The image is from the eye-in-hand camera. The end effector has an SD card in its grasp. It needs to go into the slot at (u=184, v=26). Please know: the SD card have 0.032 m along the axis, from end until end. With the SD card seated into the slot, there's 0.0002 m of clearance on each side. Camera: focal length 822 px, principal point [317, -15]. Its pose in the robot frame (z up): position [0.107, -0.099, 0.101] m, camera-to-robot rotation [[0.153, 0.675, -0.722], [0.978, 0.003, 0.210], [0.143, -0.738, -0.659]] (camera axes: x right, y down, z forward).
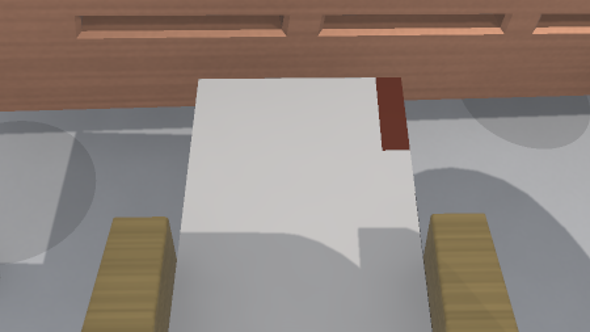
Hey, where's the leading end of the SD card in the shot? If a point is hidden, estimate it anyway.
[300, 82]
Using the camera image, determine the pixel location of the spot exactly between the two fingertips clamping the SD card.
[300, 255]
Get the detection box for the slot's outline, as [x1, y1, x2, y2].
[80, 18, 284, 34]
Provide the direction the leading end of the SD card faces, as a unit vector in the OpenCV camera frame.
[-0.02, -0.67, 0.74]
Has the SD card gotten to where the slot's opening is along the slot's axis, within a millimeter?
No
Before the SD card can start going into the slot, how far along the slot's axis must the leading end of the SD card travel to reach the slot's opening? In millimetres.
8.2 mm
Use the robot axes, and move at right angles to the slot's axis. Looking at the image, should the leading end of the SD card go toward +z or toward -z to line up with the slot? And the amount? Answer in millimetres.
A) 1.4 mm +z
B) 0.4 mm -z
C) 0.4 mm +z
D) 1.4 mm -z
A
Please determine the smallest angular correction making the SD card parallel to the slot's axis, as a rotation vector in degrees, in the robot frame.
[0, 0, 8]
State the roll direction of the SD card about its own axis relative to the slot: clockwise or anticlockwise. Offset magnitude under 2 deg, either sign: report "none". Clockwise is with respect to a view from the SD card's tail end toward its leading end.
Anticlockwise
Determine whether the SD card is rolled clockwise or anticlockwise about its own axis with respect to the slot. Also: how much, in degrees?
8 deg anticlockwise
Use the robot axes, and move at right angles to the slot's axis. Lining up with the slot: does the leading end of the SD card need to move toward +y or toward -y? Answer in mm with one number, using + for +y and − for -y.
-13.4
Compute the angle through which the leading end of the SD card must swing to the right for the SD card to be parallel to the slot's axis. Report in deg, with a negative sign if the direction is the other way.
-8
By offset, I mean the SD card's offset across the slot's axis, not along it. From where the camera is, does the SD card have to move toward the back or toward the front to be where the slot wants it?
front
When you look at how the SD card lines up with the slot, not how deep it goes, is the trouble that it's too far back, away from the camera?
Yes
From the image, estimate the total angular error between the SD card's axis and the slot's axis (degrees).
8
